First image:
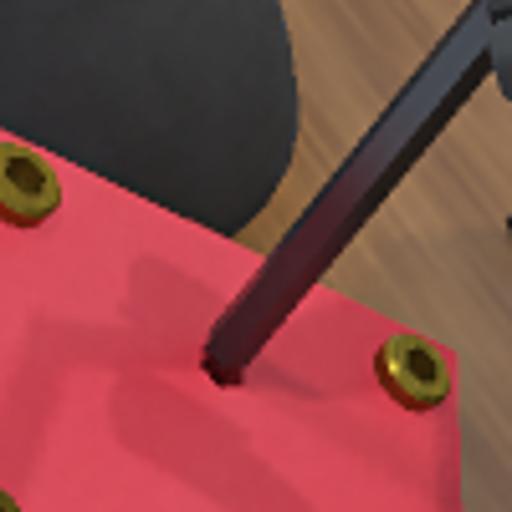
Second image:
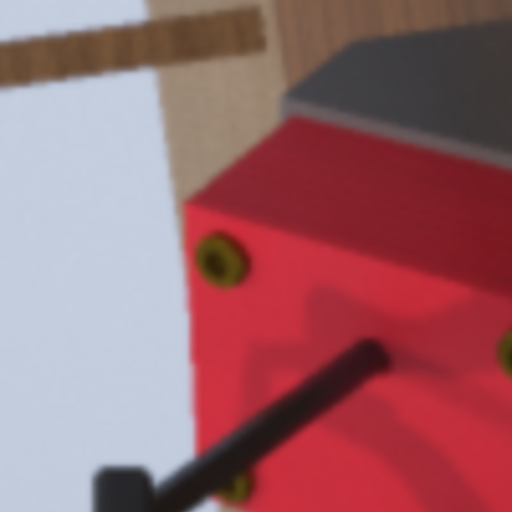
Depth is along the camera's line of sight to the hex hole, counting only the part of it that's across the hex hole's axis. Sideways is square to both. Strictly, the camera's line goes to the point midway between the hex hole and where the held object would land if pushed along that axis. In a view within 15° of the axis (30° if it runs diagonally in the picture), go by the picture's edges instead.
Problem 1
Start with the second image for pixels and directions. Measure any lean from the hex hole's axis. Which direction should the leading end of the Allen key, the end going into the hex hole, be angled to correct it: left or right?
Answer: left

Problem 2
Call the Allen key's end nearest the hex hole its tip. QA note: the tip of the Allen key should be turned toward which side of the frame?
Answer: Left

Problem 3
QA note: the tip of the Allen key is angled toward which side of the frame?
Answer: Right

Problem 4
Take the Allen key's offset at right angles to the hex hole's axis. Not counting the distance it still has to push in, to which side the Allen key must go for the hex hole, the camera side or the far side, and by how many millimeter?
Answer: To the far side, 1.1 mm.

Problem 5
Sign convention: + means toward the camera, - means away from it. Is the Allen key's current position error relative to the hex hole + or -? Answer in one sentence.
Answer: The error is +.

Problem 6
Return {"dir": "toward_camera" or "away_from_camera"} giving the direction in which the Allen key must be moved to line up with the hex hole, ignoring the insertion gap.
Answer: {"dir": "away_from_camera"}
